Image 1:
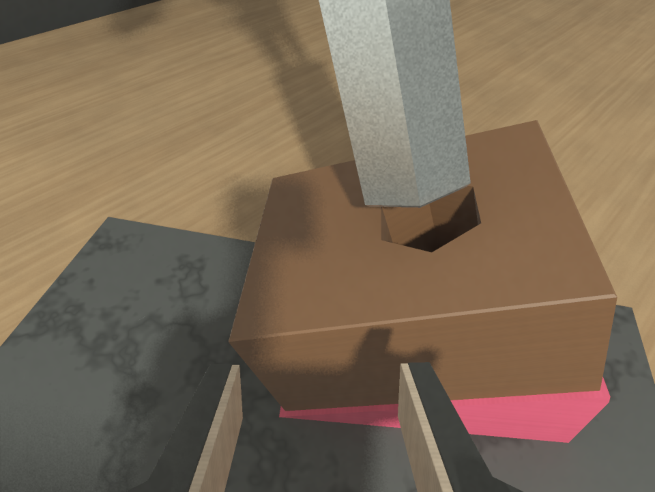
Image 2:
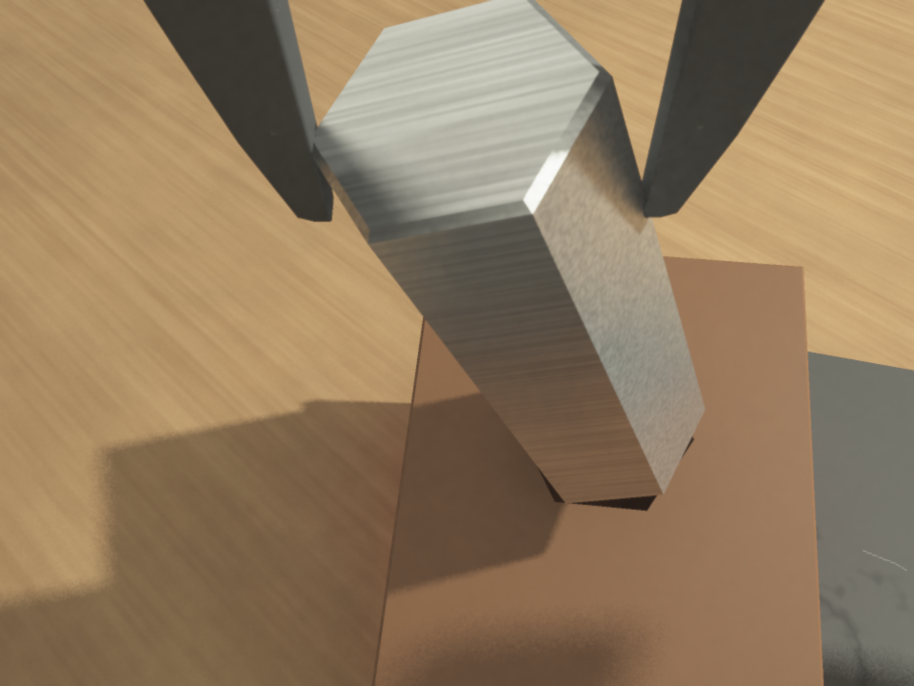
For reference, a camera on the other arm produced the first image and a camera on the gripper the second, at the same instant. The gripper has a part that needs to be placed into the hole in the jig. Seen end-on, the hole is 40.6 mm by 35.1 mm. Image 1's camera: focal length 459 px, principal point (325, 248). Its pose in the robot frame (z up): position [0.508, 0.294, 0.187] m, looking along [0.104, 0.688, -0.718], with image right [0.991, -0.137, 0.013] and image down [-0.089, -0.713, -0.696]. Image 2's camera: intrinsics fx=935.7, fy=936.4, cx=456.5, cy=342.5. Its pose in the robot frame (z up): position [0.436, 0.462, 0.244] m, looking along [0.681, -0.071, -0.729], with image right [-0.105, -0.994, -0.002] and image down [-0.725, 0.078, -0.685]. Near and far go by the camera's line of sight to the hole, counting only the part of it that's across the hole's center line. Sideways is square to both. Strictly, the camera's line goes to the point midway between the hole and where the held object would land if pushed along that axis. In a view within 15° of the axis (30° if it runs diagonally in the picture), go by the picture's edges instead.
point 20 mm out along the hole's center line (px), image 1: (418, 169)
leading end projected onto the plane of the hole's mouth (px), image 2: (603, 441)
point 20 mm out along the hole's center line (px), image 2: (614, 399)
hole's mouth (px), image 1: (427, 212)
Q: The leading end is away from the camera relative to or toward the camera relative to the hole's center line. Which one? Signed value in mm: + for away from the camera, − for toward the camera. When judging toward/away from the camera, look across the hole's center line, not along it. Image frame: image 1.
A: 0
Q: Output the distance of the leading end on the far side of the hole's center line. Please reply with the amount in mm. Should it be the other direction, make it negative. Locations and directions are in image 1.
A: 0
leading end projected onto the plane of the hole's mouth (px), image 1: (420, 214)
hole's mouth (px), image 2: (604, 431)
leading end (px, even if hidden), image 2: (609, 422)
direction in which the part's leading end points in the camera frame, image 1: [0.24, 0.87, 0.44]
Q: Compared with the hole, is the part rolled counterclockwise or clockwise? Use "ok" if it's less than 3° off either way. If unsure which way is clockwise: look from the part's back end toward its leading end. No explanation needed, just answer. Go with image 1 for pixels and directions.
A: counterclockwise
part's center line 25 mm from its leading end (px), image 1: (402, 116)
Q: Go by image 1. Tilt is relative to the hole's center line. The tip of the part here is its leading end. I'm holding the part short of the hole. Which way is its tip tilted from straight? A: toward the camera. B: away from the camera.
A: A
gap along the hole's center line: 13 mm
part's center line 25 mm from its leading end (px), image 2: (584, 373)
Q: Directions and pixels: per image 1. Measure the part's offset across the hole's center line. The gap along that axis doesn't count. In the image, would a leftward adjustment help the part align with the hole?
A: No
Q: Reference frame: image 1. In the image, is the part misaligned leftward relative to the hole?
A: Yes
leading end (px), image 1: (414, 187)
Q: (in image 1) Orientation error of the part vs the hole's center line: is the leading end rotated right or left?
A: left
